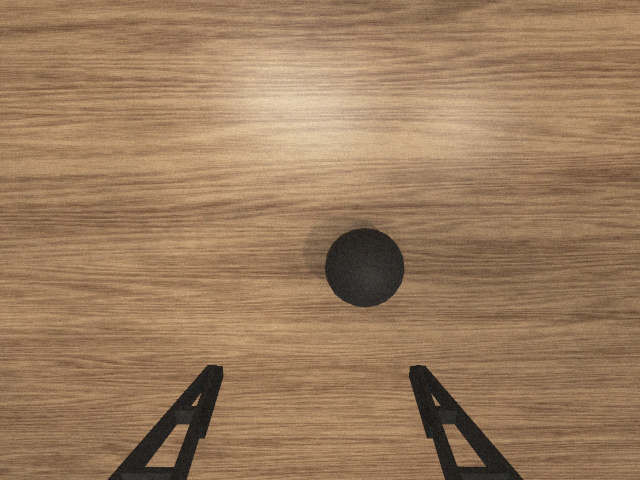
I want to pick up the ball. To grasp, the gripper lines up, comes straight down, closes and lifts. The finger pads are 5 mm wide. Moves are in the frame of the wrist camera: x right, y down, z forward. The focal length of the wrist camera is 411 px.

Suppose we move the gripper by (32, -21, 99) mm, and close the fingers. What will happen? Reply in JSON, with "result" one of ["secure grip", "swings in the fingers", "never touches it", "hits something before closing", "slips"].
{"result": "never touches it"}

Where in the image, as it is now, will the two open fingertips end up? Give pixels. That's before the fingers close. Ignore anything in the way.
(312, 286) and (426, 286)

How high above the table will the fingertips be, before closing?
59 mm

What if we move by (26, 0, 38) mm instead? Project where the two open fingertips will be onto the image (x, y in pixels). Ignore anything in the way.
(298, 344) and (447, 344)

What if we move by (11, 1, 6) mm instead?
(256, 367) and (434, 367)
